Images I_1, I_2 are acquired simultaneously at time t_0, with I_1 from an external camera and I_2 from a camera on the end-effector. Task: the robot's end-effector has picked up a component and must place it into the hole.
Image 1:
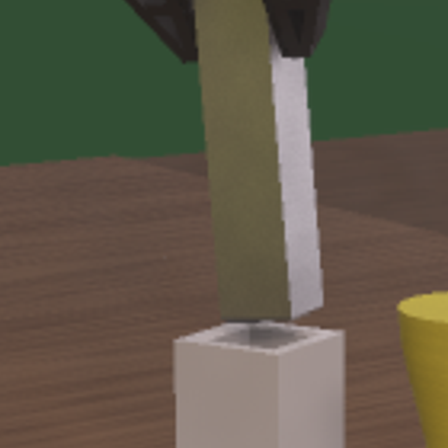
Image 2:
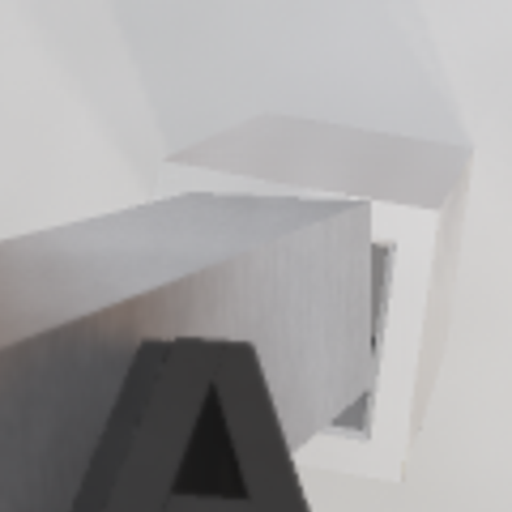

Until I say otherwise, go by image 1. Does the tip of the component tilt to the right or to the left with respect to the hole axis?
right
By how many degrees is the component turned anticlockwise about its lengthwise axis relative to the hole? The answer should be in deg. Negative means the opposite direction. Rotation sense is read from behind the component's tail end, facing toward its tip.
8.6
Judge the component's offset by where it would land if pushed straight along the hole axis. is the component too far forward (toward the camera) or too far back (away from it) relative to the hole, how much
too far back, 3 mm
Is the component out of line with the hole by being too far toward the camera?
No
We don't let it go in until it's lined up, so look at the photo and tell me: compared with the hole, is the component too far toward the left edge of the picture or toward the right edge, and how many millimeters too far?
Toward the right edge, 3 mm
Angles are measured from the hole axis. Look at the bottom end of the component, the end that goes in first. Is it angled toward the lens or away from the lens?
toward
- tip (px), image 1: [273, 317]
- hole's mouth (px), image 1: [260, 336]
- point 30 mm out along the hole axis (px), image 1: [260, 203]
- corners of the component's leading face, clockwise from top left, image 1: [227, 322], [256, 312], [317, 311], [289, 321]
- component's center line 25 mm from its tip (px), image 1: [263, 206]
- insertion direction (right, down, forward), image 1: [-0.04, 0.98, 0.20]
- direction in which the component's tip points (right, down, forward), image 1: [0.06, 0.99, 0.14]
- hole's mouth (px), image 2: [279, 324]
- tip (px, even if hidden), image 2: [283, 287]
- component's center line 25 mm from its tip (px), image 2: [201, 328]
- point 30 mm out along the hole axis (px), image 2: [218, 396]
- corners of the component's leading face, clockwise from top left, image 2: [205, 203], [362, 210], [363, 371], [207, 361]
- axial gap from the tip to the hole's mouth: 4 mm
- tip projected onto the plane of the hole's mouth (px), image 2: [289, 280]
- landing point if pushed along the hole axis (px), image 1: [273, 332]
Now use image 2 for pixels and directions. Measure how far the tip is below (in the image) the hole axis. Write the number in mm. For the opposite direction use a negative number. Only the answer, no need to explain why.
-4
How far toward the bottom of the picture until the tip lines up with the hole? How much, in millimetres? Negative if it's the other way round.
4
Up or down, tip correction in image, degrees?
Up 2.0°
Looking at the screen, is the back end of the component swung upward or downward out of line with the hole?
upward
